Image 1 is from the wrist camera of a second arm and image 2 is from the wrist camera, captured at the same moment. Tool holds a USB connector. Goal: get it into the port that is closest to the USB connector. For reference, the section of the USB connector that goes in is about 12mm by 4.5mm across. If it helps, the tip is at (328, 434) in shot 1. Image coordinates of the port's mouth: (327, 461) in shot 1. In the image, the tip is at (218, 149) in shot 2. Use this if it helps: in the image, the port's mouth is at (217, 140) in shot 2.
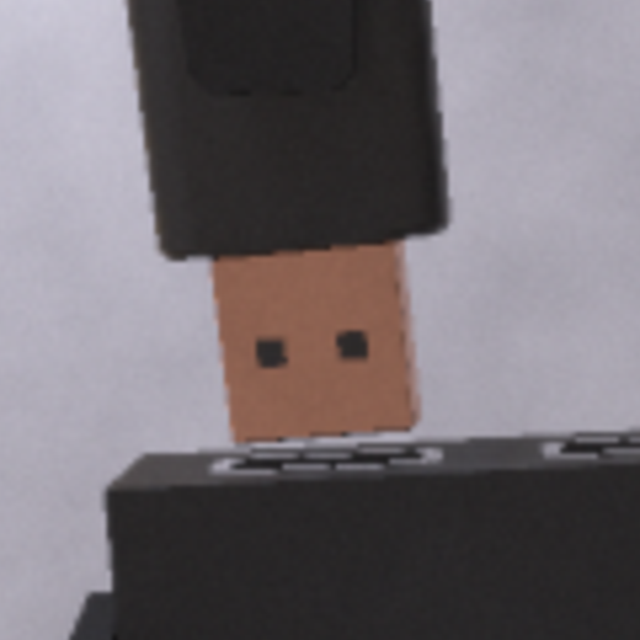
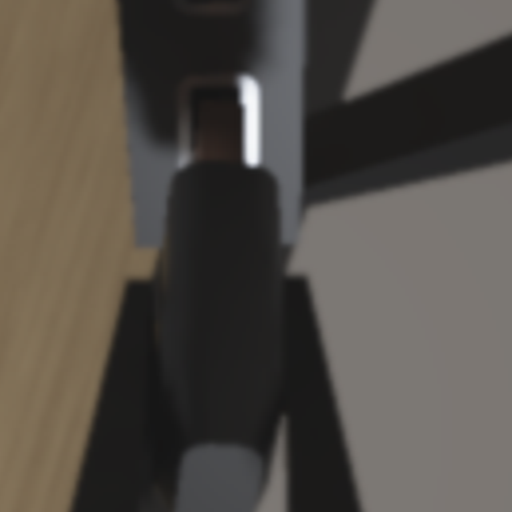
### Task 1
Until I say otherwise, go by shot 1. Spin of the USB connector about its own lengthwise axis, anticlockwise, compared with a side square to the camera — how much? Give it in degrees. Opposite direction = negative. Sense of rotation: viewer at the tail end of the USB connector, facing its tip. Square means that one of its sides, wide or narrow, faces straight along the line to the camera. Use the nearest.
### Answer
-11.4

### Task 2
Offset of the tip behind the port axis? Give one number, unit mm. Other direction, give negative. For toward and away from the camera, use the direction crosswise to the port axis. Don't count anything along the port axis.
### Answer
0

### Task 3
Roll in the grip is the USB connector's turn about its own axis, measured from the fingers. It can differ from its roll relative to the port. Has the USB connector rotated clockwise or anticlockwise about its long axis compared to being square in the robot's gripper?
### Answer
Clockwise

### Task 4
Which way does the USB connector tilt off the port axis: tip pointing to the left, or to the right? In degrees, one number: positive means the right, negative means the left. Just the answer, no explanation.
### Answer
2.7

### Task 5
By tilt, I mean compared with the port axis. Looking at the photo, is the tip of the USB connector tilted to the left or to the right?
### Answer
To the right.

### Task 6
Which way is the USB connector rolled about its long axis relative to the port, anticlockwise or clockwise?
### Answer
Clockwise

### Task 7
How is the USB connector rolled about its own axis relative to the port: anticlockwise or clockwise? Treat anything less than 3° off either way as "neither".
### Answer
Clockwise
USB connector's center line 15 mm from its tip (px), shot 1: (301, 198)
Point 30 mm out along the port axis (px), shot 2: (216, 354)
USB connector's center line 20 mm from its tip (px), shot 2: (218, 295)
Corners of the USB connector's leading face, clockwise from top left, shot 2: (200, 98), (248, 101), (234, 198), (189, 194)
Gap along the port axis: 2 mm
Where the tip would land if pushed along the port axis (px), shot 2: (218, 138)
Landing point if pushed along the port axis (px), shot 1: (330, 461)
